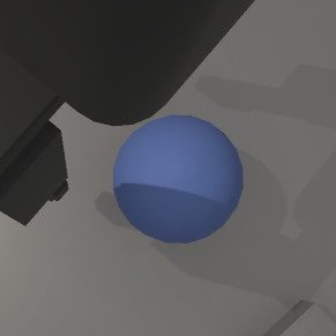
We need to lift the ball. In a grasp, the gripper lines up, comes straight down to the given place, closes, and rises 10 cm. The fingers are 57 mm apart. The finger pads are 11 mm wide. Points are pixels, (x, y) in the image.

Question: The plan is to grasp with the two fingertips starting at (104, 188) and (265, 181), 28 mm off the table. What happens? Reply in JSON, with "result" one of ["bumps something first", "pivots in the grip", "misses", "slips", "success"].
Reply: {"result": "success"}
